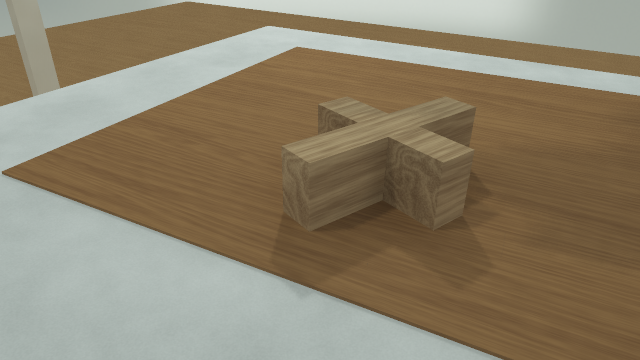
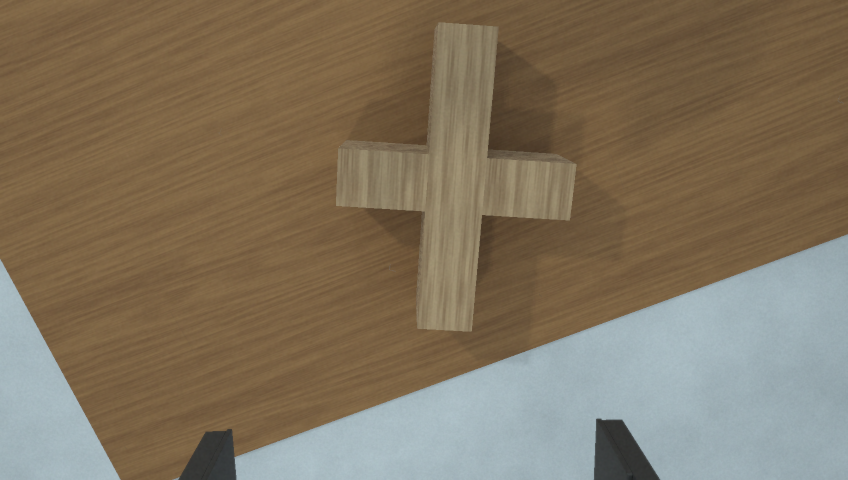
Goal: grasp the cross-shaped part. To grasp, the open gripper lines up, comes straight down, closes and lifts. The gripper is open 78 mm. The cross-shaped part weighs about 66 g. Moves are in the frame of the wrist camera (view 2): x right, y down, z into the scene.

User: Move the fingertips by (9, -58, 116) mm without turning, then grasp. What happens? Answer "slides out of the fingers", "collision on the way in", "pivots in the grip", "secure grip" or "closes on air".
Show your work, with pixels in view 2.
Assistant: Open fingertips: (340, 219) and (543, 214)
Their height above the table: 8 mm
Way in: a finger hits the cross-shaped part at (557, 219).
Answer: collision on the way in
